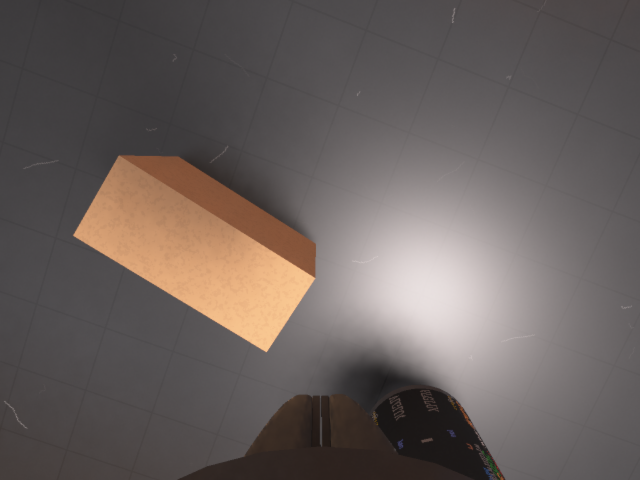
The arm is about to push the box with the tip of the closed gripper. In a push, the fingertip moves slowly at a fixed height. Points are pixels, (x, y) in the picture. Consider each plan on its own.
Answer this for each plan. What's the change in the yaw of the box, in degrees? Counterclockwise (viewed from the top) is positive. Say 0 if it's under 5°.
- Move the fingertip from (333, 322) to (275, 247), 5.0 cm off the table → 18
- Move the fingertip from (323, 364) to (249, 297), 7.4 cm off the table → 0
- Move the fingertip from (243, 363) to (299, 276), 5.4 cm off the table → 34
